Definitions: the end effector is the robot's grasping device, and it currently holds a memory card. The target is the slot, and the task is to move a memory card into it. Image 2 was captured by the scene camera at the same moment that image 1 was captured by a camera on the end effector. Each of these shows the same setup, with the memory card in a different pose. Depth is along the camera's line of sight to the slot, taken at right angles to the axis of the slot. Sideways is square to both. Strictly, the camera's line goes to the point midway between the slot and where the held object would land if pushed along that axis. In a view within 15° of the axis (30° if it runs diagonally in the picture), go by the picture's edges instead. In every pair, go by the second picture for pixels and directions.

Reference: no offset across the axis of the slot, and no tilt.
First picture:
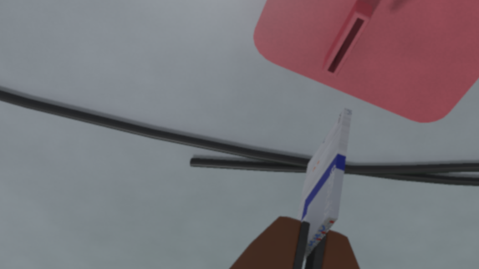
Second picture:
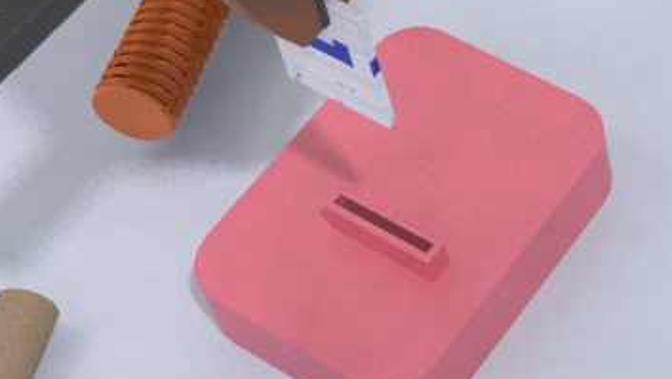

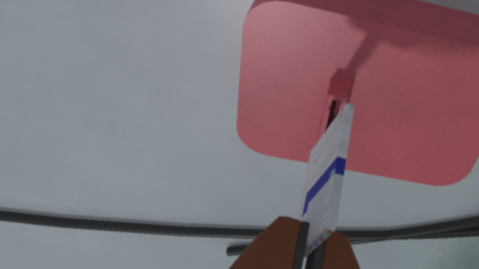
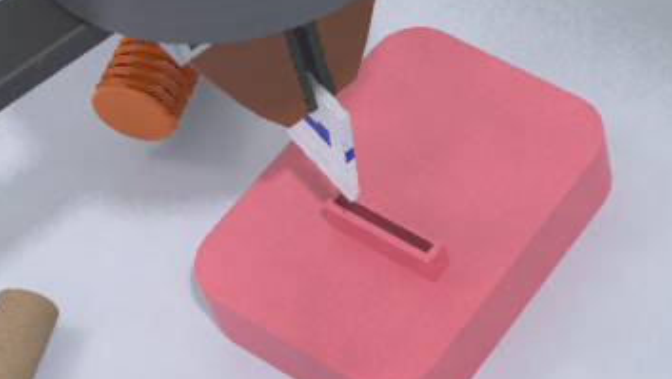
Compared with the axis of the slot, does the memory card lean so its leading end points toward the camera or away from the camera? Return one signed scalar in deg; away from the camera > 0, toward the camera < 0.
7.6
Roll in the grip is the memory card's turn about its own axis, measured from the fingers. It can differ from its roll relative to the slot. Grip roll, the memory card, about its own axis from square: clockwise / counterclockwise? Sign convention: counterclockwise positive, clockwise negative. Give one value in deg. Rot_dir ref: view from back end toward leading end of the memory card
-0.1
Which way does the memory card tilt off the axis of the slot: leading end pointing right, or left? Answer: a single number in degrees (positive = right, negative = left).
-5.4
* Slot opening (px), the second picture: [382, 223]
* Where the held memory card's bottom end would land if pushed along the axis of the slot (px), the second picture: [331, 195]

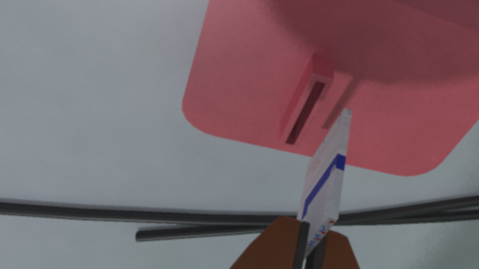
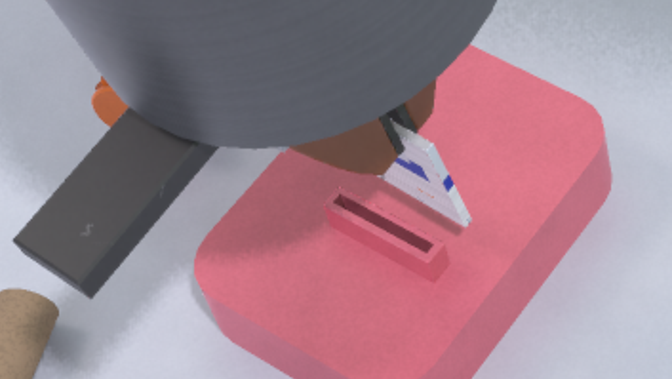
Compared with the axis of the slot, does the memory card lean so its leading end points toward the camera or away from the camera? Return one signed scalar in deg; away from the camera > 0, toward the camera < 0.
4.4
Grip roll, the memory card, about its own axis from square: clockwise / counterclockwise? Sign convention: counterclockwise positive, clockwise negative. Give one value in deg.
0.0
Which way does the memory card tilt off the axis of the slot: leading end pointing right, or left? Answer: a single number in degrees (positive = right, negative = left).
6.3
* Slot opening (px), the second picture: [382, 223]
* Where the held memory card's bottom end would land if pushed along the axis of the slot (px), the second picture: [424, 202]
